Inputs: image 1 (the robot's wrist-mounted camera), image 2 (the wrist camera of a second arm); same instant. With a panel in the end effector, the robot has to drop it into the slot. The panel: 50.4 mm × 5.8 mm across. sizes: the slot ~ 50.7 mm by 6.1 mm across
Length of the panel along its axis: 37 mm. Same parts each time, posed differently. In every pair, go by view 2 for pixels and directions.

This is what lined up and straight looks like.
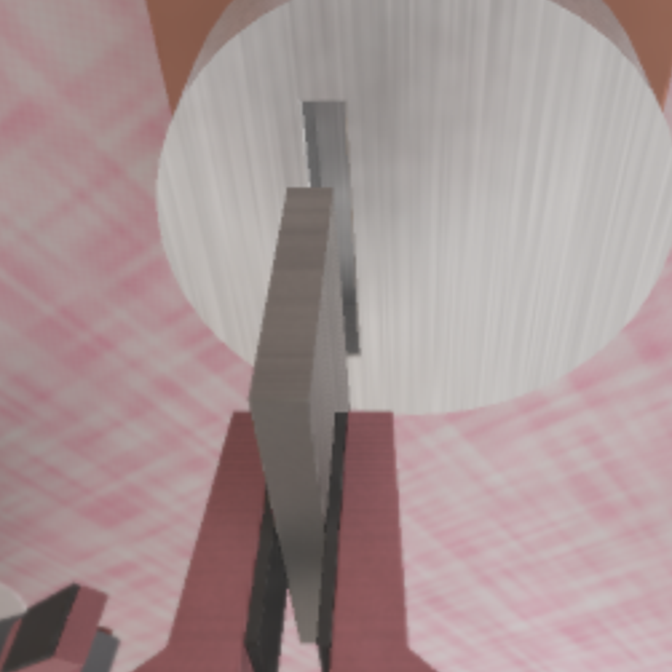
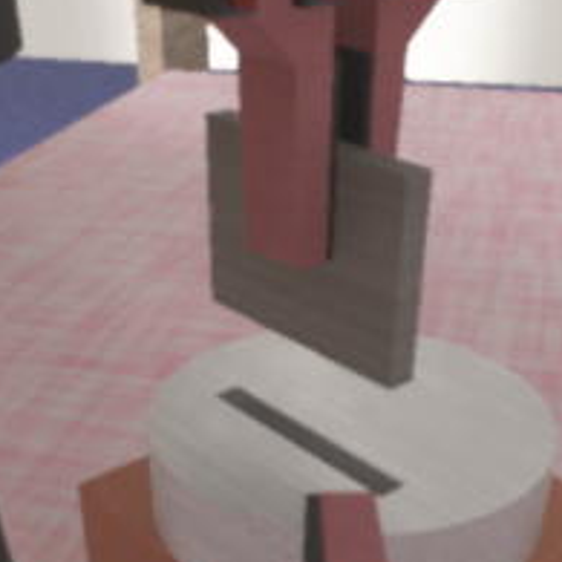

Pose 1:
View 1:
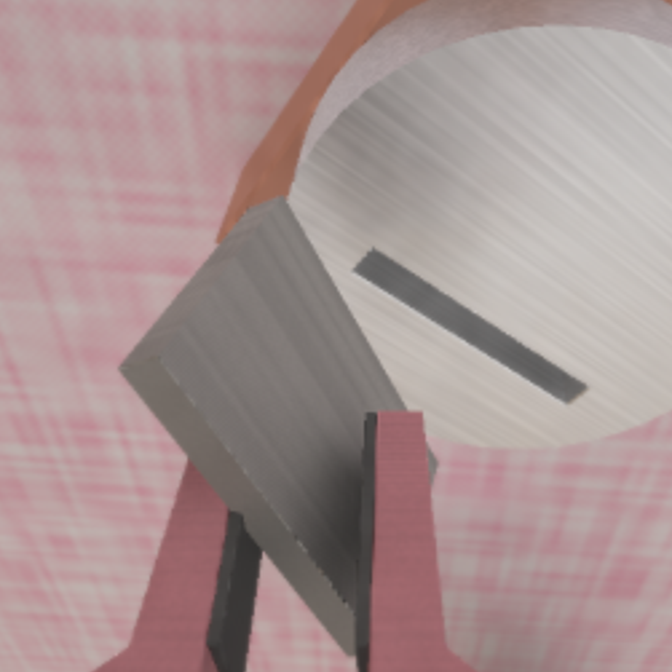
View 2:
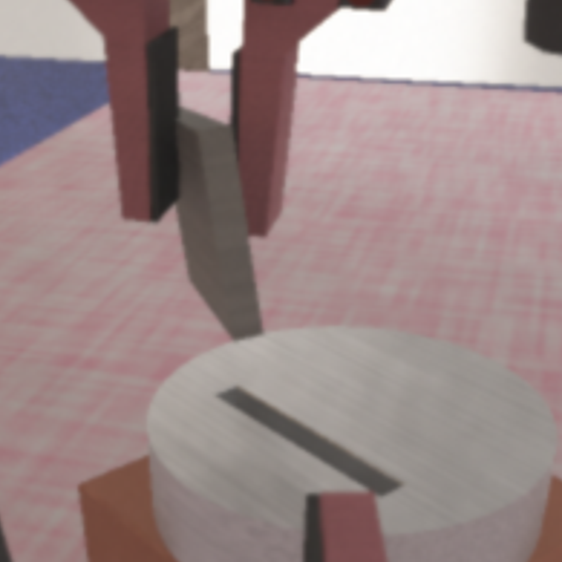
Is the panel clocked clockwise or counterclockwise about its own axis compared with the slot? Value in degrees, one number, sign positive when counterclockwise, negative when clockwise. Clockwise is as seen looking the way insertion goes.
-26
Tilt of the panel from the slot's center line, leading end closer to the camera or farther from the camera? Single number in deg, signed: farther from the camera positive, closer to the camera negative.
-8
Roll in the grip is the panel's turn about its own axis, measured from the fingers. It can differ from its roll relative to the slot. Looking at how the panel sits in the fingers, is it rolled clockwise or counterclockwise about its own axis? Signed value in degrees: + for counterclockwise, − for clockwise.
26
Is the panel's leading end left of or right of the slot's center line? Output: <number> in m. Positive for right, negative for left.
-0.016
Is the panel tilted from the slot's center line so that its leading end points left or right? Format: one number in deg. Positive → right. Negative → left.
8
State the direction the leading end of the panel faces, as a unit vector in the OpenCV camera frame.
[0.15, 0.88, 0.44]

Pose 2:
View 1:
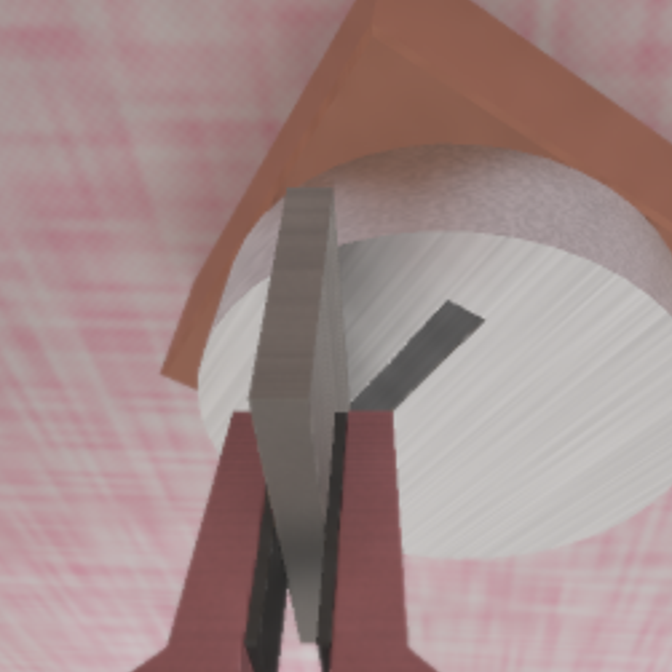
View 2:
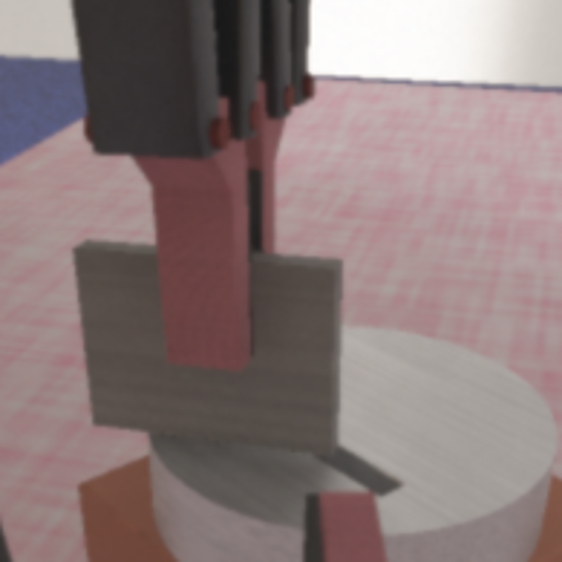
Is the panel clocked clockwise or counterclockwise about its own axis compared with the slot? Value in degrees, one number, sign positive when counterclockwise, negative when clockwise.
32
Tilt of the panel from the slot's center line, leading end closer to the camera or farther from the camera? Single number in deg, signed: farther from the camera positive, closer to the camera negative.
-4
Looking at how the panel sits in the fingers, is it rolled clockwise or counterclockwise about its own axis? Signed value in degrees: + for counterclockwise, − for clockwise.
0
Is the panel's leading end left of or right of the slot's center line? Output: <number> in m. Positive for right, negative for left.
-0.018
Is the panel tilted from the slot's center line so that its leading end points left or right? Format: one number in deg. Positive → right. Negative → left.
1
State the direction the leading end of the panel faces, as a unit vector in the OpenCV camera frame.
[0.02, 0.87, 0.50]

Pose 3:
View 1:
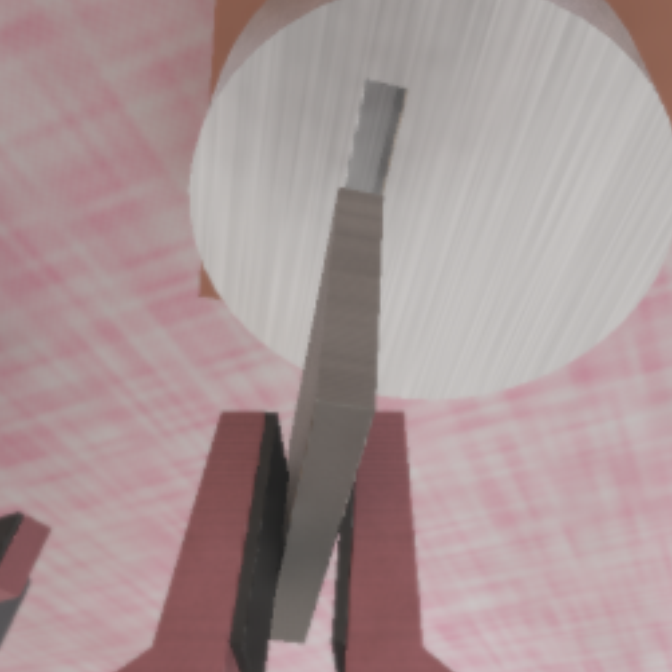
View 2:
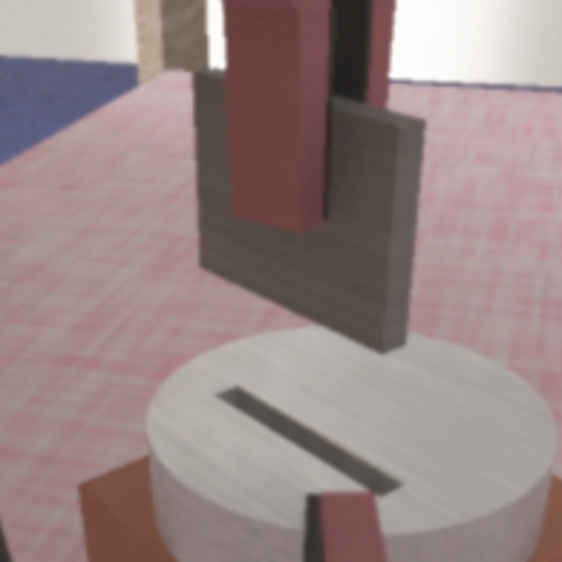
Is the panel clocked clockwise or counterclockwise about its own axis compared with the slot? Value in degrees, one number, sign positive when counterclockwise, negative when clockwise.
0
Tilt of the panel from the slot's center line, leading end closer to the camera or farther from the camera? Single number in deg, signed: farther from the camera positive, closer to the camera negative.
0
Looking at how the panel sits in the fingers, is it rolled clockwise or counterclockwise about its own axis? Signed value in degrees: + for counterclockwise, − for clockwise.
-13
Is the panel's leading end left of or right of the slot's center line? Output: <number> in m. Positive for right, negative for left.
-0.002
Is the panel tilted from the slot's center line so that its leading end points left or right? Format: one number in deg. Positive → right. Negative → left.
0
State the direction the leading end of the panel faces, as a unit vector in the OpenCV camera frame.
[0.00, 0.83, 0.56]

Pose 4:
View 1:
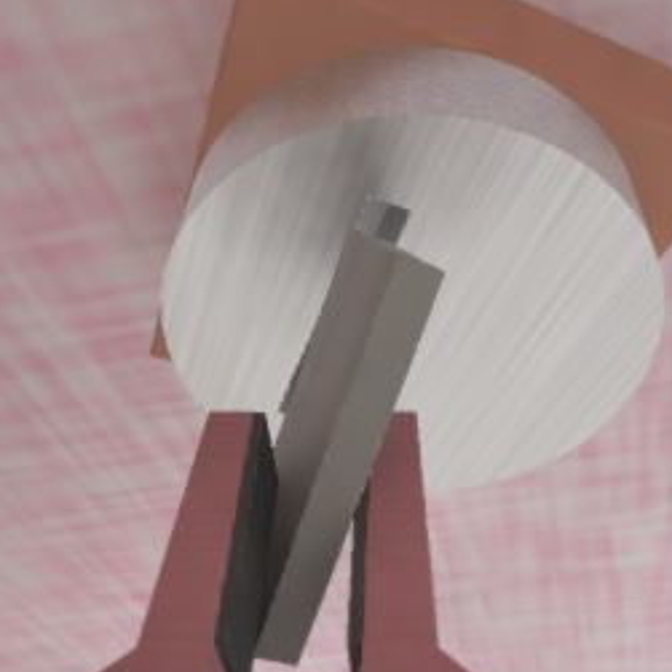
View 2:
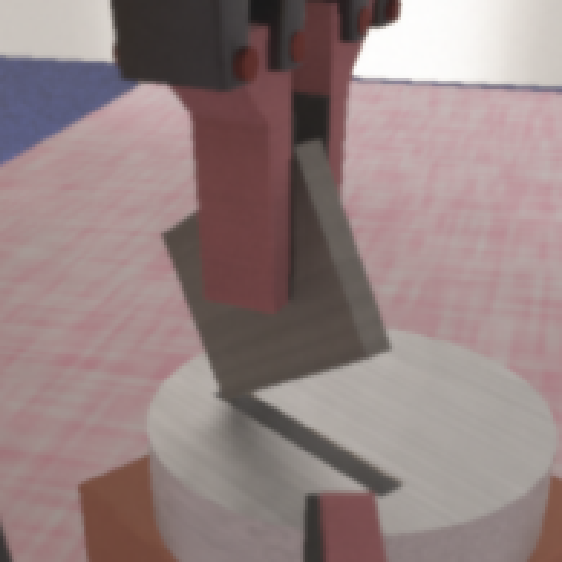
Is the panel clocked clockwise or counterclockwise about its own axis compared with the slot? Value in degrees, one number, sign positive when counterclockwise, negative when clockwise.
-2
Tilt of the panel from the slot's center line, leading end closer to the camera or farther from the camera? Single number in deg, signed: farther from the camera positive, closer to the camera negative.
-25
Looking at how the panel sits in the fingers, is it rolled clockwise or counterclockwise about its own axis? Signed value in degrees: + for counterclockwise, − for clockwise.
-21
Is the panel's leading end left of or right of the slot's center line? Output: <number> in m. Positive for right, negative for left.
-0.001
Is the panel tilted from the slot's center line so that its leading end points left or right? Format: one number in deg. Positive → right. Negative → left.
21
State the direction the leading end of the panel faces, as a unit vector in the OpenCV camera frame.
[0.34, 0.93, 0.13]

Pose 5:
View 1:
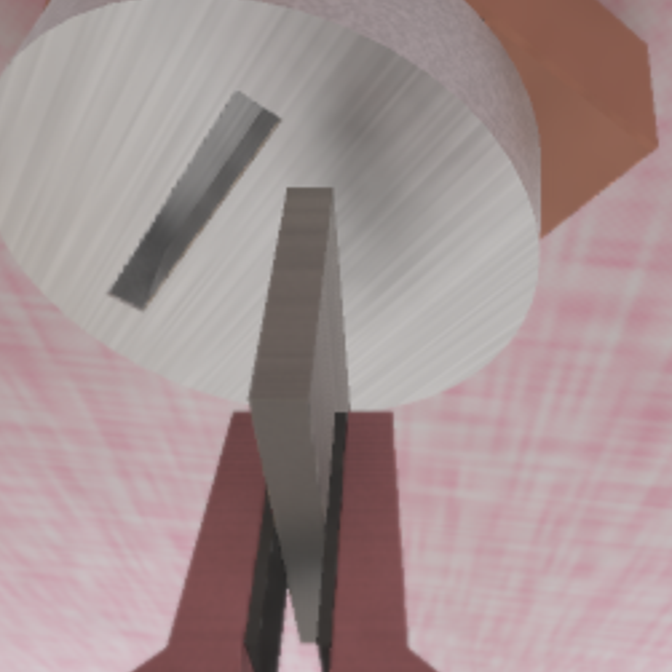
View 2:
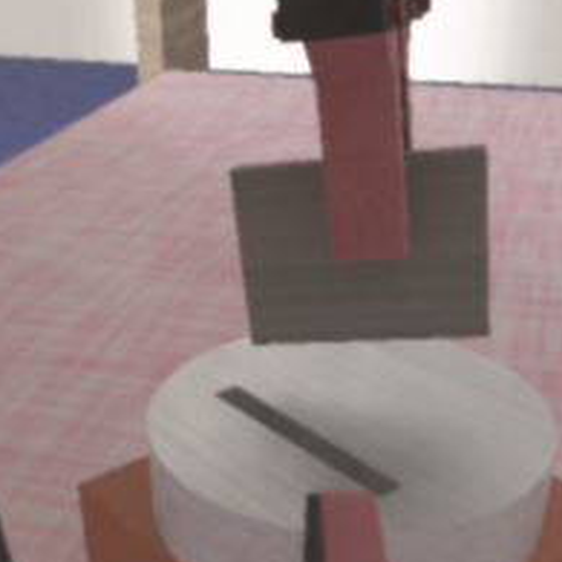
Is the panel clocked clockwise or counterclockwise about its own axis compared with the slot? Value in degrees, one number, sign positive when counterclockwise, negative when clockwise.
36
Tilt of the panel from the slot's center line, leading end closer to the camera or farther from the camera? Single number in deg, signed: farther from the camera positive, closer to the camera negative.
-7
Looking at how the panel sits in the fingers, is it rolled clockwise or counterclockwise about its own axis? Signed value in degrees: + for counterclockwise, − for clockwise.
0
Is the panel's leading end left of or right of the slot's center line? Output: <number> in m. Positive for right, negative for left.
0.013
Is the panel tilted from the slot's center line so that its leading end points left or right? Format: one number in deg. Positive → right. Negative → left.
7
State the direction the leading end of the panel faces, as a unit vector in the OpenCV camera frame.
[0.12, 0.89, 0.44]
